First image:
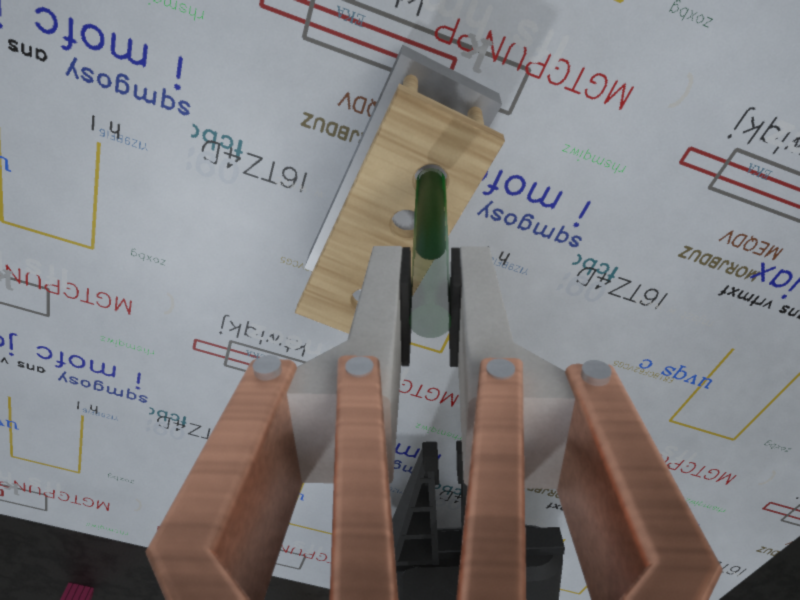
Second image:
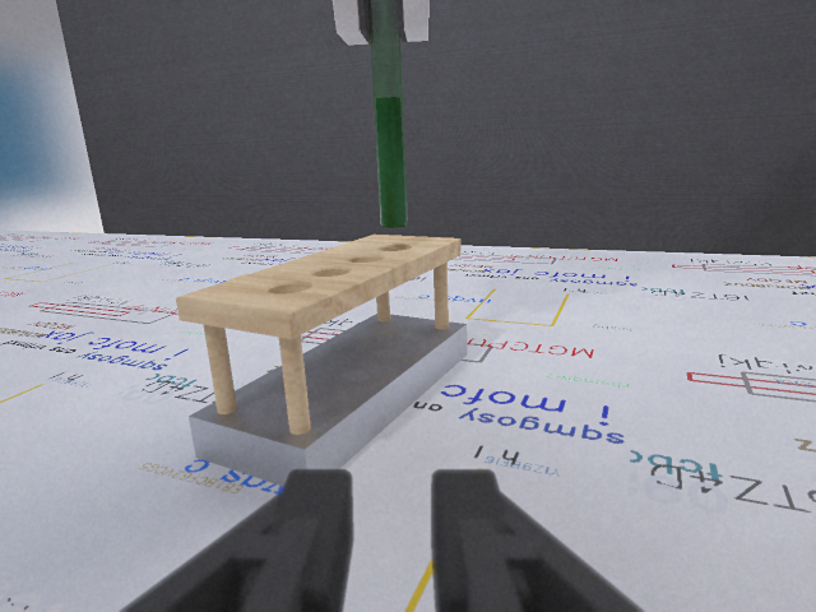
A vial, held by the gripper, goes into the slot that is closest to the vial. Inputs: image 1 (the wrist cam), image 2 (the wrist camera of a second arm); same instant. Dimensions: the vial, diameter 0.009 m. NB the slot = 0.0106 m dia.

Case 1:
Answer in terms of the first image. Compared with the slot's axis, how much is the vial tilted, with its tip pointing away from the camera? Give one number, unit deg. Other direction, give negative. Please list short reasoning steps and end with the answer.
If it were straight, the vial would be seen about 25° from end-on
It's seen about 24° from end-on
Its back end leans 25 - 24 = 1° towards the camera, so its tip points away from the camera
=> +1
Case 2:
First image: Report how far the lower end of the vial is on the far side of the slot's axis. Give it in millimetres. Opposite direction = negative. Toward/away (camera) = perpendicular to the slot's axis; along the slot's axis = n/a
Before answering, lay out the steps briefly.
The first image: tip at (431, 180), slot at (430, 181)
The second image: tip at (394, 226), slot at (394, 247)
Let g be the gap along the axis, d the offset away from the first image's camera, and s the offset to the right in the first image
s ≈ 0.1 mm
In the first image it looks -0.1 mm out along the axis: 0.42 g + 0.91 d = -0.1
In the second image it looks 7.0 mm out along the axis: 0.98 g - 0.19 d - 0.02 s = 7.0
Solving: g = 6.5 mm, d = -3.1 mm
=> -3.1
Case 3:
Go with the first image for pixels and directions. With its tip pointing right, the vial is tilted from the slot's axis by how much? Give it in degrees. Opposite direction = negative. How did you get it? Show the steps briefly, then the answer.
Tip at (431, 180)
50 mm back along its center line: (430, 269)
If it were straight, that would be at (429, 270)
The difference has a component of 0.6 px right
At about 4.21 px/mm, that's 0.6 / 4.21 = 0.1 mm
Its back end leans asin(0.1 / 50) = 0° that way
=> 0
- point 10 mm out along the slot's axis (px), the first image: (430, 195)
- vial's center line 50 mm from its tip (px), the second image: (386, 62)
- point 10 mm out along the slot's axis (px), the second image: (392, 217)
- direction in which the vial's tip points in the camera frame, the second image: [0.04, 0.96, 0.28]
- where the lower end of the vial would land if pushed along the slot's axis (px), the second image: (395, 245)
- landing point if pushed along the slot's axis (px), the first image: (431, 171)
